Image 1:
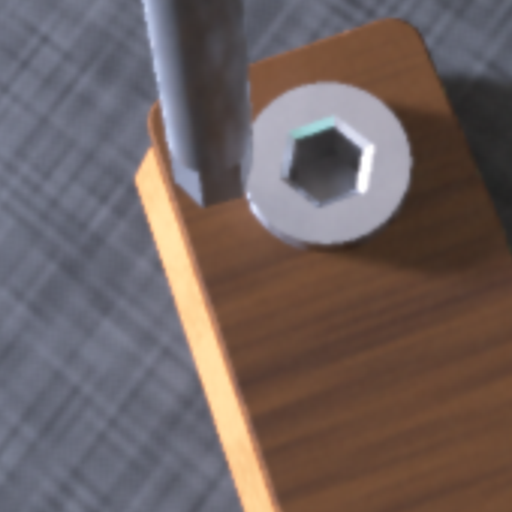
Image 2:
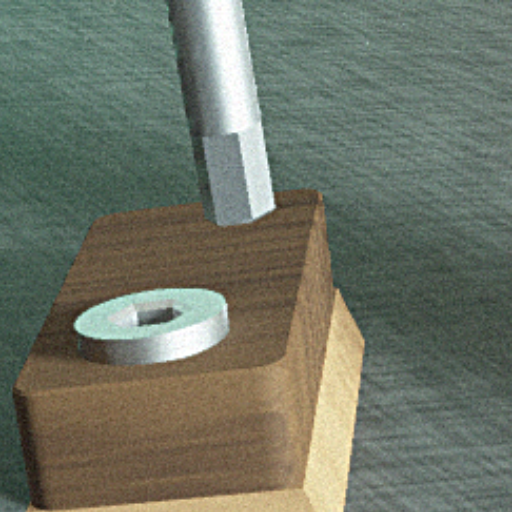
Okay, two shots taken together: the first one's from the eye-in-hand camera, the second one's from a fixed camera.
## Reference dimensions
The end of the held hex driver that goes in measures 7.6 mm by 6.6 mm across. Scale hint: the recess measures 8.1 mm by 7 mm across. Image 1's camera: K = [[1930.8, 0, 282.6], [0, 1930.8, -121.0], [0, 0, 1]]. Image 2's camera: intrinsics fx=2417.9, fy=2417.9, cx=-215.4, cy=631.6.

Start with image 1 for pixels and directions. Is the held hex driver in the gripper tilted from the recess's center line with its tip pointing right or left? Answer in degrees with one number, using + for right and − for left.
-2
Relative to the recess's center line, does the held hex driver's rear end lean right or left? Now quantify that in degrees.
2 degrees right
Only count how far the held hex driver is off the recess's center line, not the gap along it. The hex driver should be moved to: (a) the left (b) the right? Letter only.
b
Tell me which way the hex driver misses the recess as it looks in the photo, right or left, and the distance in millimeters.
Left, 10.7 millimeters
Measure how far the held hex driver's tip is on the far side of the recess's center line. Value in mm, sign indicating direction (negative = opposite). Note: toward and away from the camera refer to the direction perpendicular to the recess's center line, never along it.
-2.6
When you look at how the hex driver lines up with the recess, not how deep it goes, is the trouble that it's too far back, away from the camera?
No
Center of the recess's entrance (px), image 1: [326, 161]
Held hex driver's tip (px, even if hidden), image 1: [214, 171]
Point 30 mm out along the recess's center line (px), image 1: [317, 43]
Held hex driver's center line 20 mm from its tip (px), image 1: [204, 90]
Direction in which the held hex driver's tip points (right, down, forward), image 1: [0.01, 0.48, 0.88]
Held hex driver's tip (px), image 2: [240, 216]
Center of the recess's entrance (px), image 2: [149, 313]
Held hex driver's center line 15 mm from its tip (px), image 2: [216, 79]
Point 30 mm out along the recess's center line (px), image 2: [109, 42]
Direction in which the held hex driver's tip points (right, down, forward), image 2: [0.24, 0.89, 0.38]
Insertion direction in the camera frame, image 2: [0.20, 0.90, 0.39]
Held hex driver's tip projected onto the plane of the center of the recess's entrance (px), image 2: [251, 300]
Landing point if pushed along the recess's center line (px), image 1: [221, 203]
